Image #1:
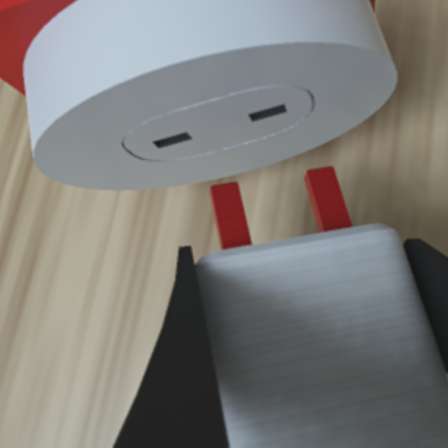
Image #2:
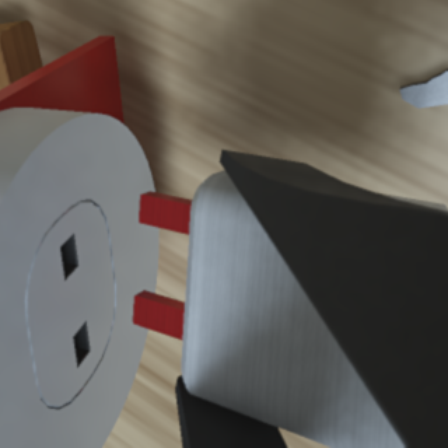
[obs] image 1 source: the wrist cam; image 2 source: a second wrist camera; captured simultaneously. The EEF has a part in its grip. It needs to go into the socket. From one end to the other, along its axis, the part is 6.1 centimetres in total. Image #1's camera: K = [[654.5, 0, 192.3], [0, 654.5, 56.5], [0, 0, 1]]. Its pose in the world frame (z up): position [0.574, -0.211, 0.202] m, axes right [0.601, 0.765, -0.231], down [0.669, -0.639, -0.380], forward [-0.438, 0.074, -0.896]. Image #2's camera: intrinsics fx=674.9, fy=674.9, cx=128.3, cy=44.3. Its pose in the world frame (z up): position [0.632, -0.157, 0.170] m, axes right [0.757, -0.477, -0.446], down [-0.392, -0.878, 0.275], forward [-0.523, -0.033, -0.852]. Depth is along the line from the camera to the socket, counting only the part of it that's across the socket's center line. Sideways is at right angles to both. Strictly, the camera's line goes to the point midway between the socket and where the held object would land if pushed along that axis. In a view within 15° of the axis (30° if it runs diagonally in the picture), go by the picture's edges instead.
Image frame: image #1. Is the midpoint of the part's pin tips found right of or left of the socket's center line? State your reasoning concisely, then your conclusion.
Tip at [270, 177], socket at [219, 126]
Gap along the axis ≈ 11.6 mm
Pushed straight in, it lands at [258, 130]
Its miss has a component of 36.1 px right
Scale that way ≈ 4.42 px/mm
Offset = 36.1 / 4.42 = 8.2 mm
Answer: Right
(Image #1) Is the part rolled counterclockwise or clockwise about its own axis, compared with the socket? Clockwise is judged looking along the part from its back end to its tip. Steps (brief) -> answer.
Across its tip, its midline runs from [209, 188] to [331, 168]
Matched to the socket, that would run from [210, 194] to [332, 161]
So it's rolled about 17° clockwise
Answer: Clockwise
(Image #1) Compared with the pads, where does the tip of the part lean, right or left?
Left
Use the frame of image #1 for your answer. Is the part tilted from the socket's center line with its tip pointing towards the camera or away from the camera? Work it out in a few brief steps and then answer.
Tip at [270, 177]
50 mm back along its center line: [336, 429]
If it were straight, that would be at [338, 427]
The difference has a component of 3.3 px towards the camera
At about 0.65 px/mm, that's 3.3 / 0.65 = 5.1 mm
Its back end leans asin(5.1 / 50) = 6° that way, so its tip points away from the camera
Answer: Away
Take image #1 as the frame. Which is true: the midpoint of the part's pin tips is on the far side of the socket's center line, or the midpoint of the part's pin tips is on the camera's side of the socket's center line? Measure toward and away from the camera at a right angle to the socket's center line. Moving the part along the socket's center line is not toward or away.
Far side
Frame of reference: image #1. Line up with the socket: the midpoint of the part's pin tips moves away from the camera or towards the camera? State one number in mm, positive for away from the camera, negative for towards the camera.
-9.1
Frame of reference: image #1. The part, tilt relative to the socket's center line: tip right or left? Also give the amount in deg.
Right, 1°
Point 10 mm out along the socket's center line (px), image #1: [230, 170]
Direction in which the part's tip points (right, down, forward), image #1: [-0.18, -0.84, 0.52]
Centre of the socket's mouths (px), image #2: [75, 301]
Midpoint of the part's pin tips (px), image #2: [139, 256]
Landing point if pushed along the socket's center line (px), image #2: [94, 247]
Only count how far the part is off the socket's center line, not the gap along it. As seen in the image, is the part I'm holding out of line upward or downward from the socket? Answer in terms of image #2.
upward
